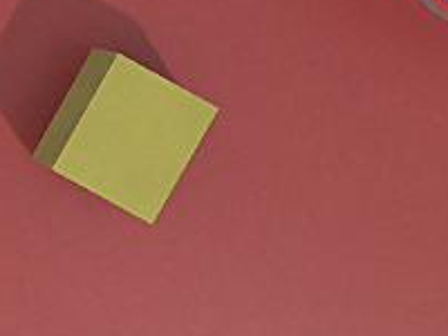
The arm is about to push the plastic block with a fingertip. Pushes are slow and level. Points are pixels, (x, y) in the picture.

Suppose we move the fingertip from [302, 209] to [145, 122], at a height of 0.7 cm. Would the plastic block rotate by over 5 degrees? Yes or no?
Yes
